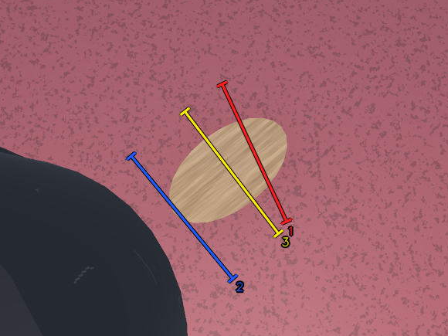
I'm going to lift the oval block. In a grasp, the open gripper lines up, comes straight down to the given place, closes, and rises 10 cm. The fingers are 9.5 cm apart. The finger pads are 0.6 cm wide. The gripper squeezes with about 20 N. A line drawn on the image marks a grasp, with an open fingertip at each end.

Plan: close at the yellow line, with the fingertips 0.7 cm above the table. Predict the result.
It's held firmly, and lifts cleanly.
